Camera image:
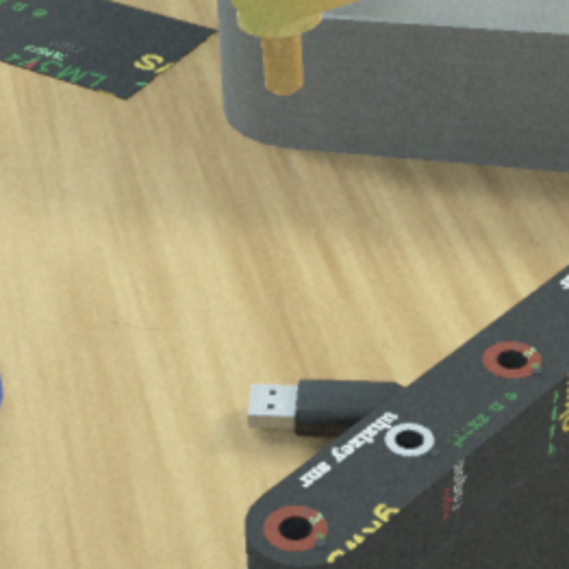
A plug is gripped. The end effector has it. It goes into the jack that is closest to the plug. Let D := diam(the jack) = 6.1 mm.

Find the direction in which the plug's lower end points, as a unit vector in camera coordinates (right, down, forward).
[0.09, 0.79, 0.61]
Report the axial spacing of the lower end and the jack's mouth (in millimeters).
87.5
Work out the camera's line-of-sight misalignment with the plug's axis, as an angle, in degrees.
61
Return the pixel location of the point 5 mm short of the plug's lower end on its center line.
(282, 57)
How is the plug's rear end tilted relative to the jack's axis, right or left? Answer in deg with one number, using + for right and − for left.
-2
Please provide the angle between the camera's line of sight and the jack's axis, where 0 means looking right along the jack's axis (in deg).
45
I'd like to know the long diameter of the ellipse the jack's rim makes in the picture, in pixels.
35
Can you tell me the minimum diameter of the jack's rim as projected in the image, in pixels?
25
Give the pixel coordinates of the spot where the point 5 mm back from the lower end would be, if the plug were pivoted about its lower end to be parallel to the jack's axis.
(283, 57)
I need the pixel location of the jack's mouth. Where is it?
(295, 528)
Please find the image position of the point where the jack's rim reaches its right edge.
(312, 527)
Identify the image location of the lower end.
(284, 88)
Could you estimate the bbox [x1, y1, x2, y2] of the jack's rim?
[278, 516, 312, 540]
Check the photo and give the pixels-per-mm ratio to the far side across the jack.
4.0
